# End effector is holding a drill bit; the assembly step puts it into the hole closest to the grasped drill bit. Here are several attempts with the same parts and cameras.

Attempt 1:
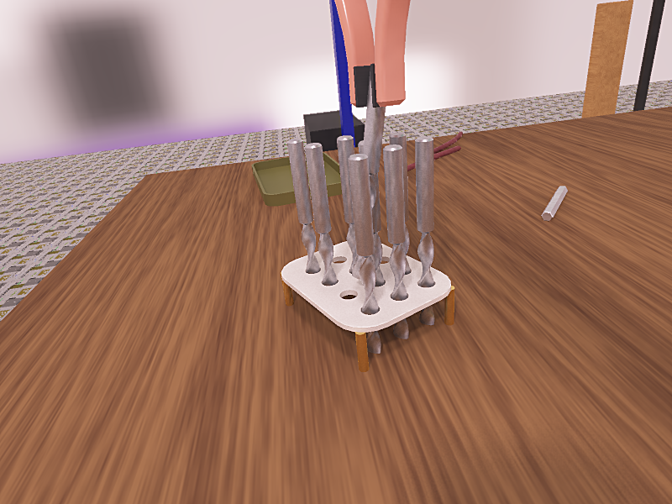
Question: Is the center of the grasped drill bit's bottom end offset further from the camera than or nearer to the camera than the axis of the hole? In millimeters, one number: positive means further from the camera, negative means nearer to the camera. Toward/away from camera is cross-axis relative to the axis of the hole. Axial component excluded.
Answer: 1.9
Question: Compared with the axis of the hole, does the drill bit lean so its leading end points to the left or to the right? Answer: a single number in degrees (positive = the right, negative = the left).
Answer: -9
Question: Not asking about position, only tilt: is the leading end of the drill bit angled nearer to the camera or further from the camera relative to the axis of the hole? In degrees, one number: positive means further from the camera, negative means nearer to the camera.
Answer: 1

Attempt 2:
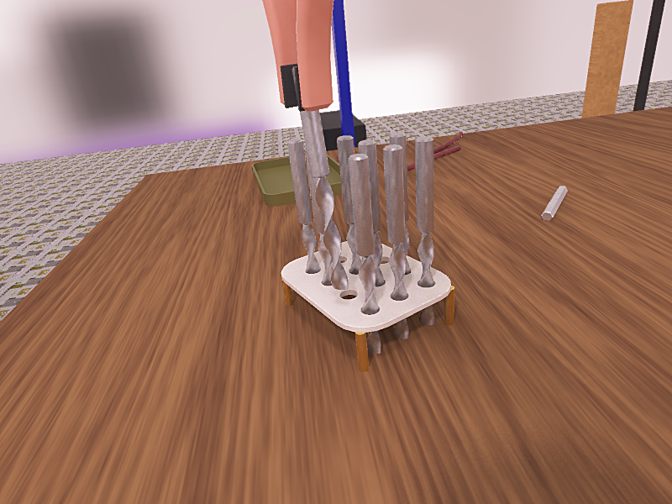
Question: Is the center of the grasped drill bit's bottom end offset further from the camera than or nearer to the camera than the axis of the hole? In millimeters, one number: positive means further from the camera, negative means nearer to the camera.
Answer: -11.3
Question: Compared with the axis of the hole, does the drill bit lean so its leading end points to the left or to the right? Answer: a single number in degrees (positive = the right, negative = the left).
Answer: 3
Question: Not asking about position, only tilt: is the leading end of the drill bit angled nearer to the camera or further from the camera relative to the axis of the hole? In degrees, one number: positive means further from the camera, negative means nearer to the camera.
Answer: -4

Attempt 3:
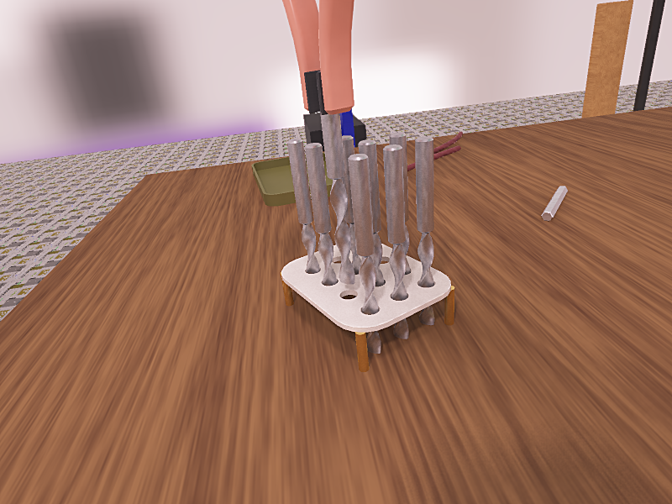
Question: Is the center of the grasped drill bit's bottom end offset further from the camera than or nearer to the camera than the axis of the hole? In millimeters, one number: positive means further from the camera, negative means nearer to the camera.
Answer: 0.0
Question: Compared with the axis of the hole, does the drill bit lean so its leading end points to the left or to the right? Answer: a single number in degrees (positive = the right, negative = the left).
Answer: 0
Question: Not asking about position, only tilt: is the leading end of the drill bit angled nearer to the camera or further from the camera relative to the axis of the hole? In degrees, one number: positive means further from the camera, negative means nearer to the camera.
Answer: 0

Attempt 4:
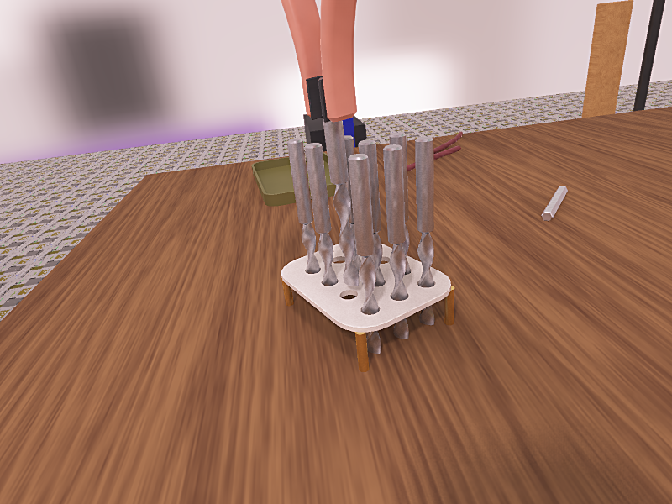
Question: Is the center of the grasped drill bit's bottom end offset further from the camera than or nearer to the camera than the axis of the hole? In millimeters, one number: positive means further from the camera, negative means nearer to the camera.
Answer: 1.5
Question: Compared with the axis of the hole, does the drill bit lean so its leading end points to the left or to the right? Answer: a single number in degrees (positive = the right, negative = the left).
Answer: 1
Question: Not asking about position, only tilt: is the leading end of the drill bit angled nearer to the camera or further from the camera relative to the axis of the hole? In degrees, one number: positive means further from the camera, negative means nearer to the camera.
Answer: 3

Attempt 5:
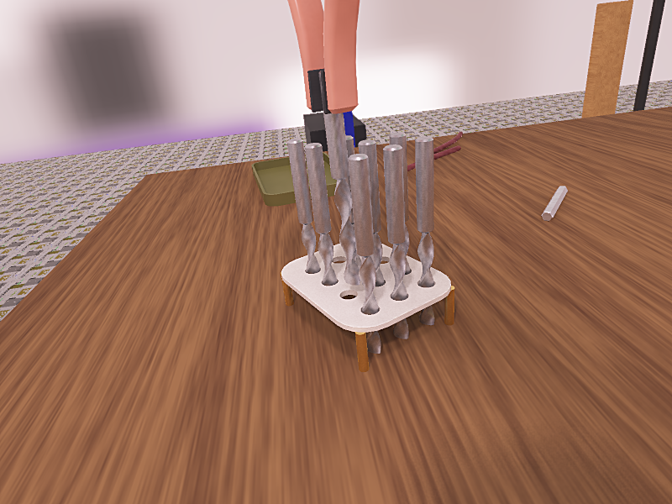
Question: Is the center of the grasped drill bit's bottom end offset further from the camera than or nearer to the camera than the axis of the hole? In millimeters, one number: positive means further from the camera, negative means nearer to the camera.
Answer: -2.3
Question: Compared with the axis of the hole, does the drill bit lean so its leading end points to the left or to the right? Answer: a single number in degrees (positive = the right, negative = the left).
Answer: 1
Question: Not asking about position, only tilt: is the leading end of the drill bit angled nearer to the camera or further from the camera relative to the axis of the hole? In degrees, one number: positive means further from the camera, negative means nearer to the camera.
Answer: 1

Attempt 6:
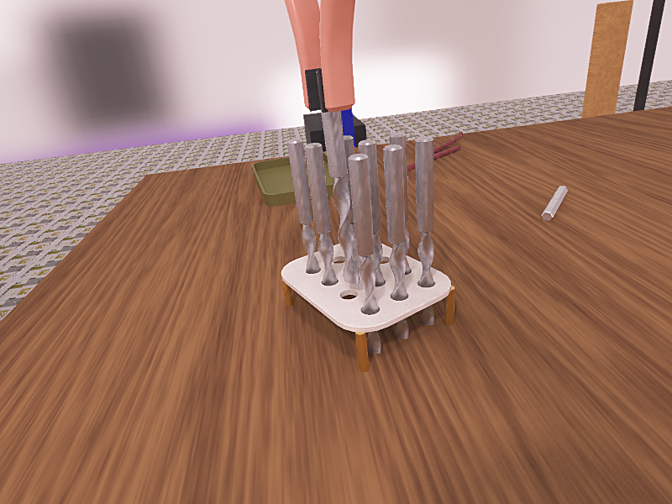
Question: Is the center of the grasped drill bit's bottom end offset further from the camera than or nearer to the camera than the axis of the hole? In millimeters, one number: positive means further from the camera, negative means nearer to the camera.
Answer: -1.5
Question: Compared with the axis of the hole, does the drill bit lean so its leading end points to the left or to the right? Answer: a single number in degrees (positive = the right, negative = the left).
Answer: 1
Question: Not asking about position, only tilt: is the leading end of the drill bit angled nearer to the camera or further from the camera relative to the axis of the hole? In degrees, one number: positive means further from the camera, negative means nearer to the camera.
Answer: -1

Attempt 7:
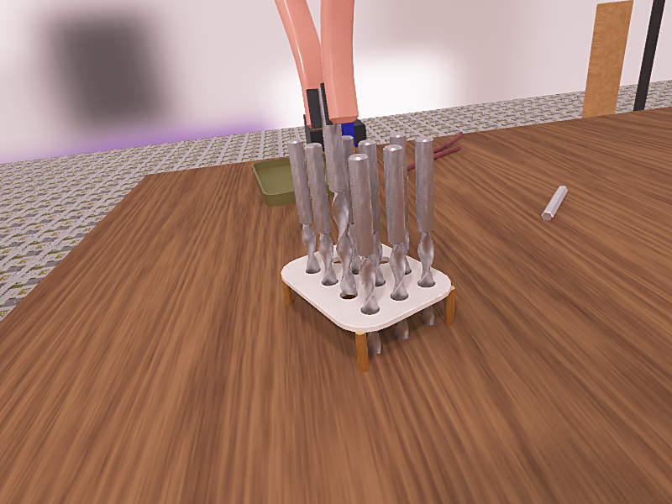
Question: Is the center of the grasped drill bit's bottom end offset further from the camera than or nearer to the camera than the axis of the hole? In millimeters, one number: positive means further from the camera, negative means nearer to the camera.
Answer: 0.3
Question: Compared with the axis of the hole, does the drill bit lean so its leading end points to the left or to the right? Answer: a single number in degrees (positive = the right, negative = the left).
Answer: 0
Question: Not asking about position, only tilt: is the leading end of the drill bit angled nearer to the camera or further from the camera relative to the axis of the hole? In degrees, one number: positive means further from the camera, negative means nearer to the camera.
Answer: 0
